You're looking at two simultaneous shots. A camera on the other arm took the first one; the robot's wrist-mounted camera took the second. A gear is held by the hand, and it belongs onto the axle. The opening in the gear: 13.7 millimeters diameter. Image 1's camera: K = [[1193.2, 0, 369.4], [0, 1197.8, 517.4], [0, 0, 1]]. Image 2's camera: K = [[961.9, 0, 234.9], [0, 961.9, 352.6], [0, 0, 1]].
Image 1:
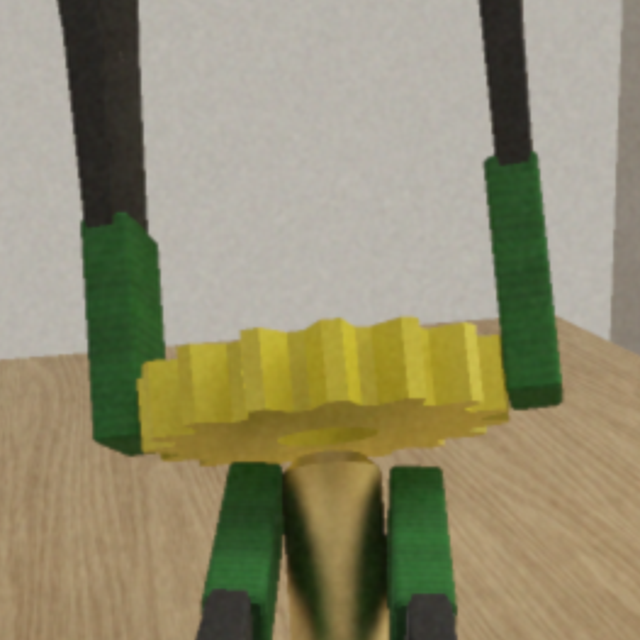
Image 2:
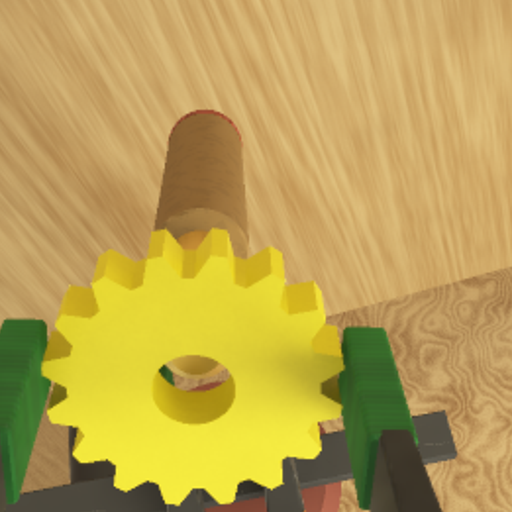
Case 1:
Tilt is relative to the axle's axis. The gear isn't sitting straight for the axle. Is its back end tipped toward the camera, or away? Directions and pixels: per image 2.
Away
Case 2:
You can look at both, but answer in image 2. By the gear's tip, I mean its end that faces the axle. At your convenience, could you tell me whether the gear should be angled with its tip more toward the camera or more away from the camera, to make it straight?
Away
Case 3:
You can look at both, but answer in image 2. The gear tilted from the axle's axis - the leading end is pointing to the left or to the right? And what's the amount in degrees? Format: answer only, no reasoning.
0 degrees
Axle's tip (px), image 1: (329, 458)
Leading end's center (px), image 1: (328, 436)
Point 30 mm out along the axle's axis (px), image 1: (315, 245)
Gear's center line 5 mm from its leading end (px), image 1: (325, 400)
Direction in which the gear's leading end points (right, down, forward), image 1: [0.10, 0.99, -0.09]
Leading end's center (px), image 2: (195, 358)
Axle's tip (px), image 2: (195, 350)
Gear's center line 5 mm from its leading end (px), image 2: (194, 375)
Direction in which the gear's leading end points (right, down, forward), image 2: [0.00, -0.53, 0.85]
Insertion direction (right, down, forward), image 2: [-0.02, -0.46, 0.89]
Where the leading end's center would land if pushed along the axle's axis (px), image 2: (195, 350)
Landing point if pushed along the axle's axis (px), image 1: (330, 459)
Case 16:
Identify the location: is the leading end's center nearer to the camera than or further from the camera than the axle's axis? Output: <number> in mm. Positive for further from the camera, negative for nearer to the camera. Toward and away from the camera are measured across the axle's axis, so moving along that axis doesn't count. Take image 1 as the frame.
+0.1
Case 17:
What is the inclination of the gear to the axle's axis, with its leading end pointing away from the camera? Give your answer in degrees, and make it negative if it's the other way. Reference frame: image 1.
+5
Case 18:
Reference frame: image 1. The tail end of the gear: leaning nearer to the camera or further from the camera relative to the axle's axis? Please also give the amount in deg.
5 degrees nearer
